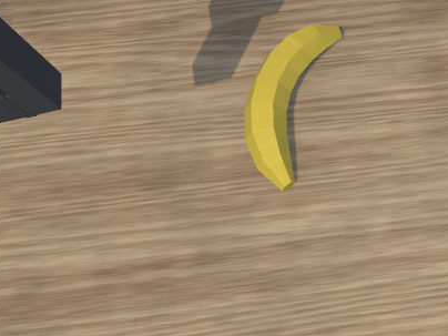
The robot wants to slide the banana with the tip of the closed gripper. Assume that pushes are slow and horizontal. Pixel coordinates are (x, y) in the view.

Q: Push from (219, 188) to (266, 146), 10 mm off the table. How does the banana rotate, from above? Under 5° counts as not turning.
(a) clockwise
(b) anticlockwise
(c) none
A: b
